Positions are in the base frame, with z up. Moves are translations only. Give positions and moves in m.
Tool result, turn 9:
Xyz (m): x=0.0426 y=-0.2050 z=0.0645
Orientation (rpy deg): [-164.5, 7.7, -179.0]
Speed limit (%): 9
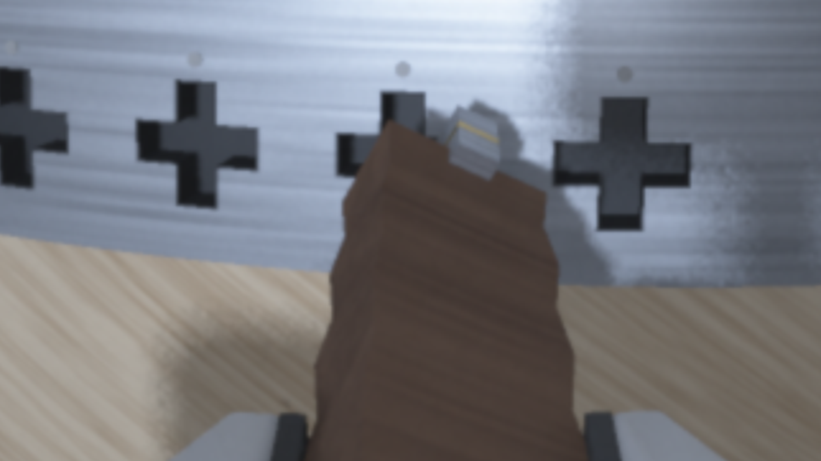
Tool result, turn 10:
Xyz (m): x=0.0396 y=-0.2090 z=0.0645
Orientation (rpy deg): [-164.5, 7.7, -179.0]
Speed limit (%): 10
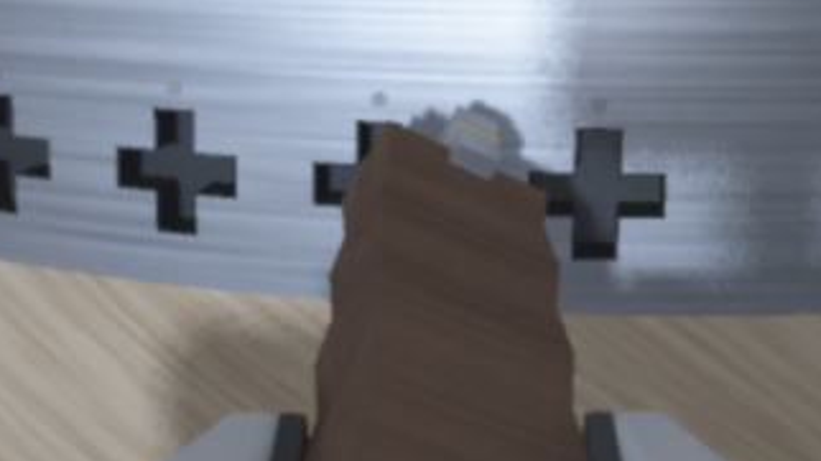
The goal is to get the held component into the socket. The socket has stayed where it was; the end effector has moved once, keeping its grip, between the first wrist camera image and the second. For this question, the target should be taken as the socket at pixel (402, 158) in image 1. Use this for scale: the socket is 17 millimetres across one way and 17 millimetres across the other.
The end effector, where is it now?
x=0.0396 y=-0.2090 z=0.0645
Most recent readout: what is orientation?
[-164.5, 7.7, -179.0]
